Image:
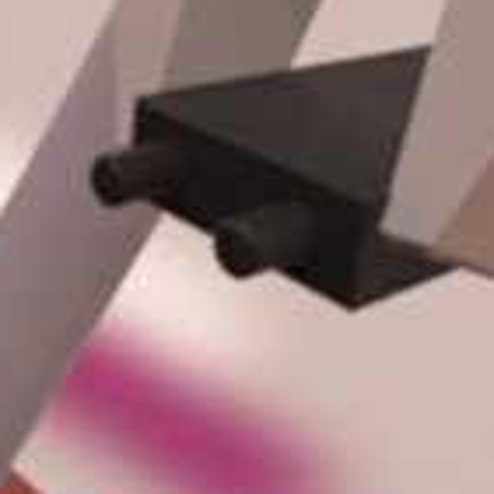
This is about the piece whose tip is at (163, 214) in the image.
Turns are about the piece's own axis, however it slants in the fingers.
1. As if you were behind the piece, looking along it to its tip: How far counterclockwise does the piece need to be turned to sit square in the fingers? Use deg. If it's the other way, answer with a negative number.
-7

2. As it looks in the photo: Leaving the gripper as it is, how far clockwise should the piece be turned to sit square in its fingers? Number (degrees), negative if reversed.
-7
